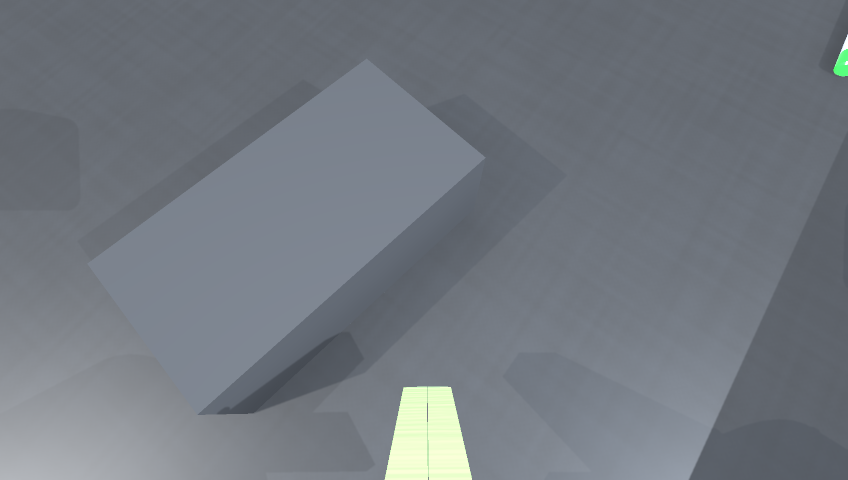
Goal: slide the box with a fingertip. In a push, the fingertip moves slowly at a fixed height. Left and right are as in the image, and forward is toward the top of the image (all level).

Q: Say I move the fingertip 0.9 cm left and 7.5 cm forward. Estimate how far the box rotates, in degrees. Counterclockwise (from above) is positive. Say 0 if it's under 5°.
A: 21

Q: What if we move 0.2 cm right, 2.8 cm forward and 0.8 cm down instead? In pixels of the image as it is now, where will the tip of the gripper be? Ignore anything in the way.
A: (432, 310)
